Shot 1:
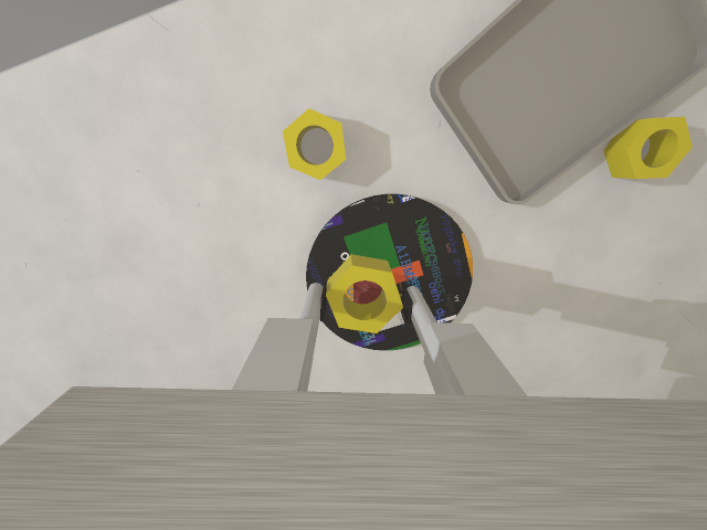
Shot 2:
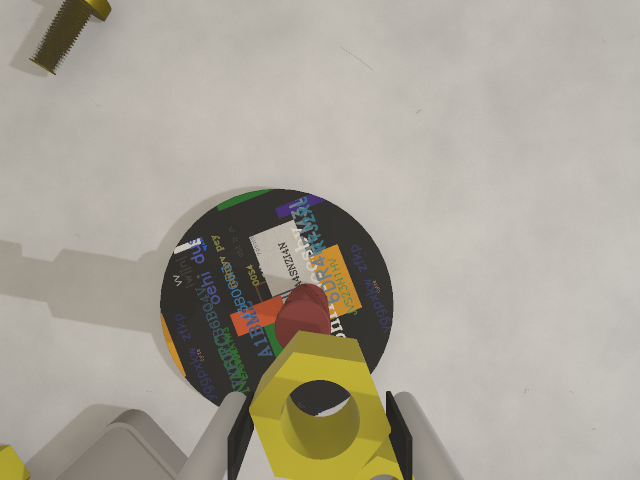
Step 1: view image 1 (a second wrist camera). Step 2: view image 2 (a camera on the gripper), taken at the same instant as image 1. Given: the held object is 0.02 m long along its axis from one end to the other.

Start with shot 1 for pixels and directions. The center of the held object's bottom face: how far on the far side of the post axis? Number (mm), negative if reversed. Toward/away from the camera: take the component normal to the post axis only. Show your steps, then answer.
Shot 1: leading end at (363, 286), post at (371, 307)
Shot 2: leading end at (320, 384), post at (302, 328)
Let g be the gap along the axis, d the offset away from shot 1's camera, and s the offset to the right in shot 1
s ≈ -3.6 mm
In shot 1 it looks -13.6 mm out along the axis: 0.47 g + 0.89 d + 0.02 s = -13.6
In shot 2 it looks 18.3 mm out along the axis: 0.31 g - 0.87 d + 0.37 s = 18.3
Solving: g = 8.3 mm, d = -19.6 mm
Answer: -19.6
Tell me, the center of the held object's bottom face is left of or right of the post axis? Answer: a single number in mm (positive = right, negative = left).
-3.6
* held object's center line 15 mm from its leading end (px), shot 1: (364, 296)
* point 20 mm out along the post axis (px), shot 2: (298, 347)
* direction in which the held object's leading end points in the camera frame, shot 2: [0.00, 0.00, 1.00]
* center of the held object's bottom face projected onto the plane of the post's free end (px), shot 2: (320, 374)
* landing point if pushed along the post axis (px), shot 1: (362, 281)
